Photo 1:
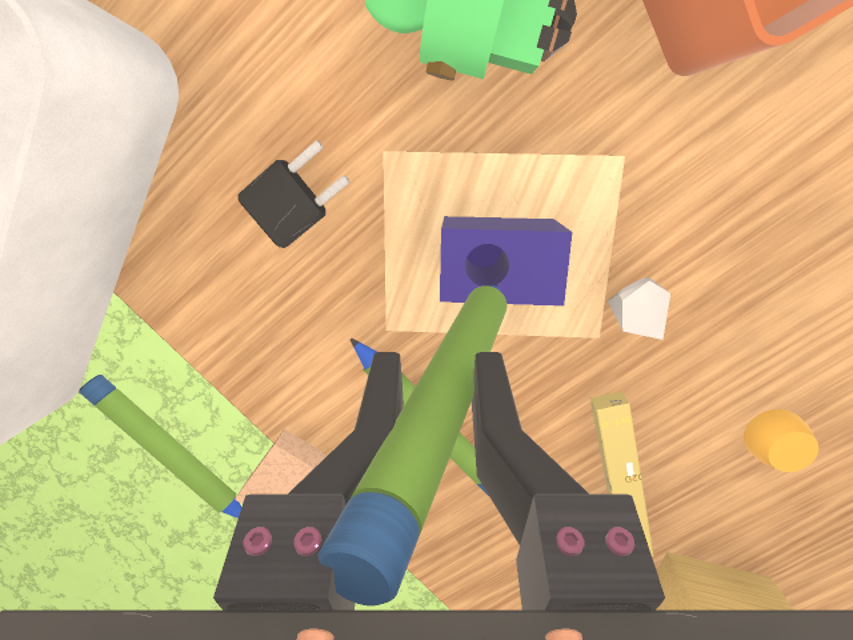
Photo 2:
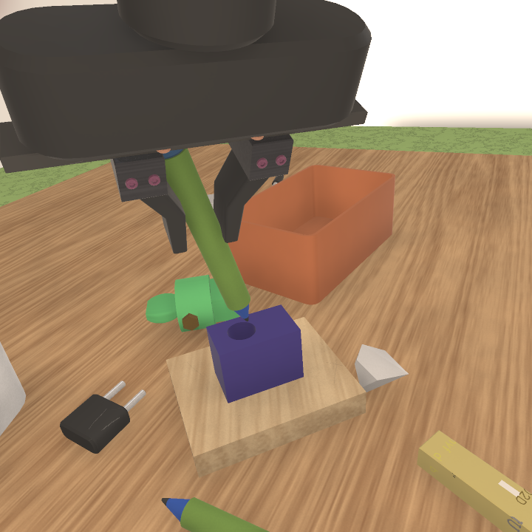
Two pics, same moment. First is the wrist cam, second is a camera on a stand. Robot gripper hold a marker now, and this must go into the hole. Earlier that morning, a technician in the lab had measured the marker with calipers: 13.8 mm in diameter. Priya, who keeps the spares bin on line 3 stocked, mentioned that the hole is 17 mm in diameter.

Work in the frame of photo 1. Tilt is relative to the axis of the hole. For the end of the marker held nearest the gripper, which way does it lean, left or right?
left
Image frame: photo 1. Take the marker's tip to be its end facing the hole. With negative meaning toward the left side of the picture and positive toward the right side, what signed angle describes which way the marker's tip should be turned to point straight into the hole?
-14.0°
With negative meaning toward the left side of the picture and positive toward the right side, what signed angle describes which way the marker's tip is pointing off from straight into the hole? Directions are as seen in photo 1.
+14.0°
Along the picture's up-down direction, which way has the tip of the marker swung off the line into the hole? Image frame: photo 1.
Upward
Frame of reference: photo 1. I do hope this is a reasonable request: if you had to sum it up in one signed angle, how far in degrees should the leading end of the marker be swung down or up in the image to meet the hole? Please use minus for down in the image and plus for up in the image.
-7.2°
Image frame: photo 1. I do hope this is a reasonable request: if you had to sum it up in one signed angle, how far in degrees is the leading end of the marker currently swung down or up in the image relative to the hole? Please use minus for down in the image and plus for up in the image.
+7.2°
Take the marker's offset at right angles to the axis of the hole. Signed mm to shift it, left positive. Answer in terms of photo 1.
3 mm
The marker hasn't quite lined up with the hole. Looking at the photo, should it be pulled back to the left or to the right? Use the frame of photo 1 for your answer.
It should be pulled back to the left.
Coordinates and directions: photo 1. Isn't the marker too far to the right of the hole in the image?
Yes
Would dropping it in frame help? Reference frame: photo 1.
No
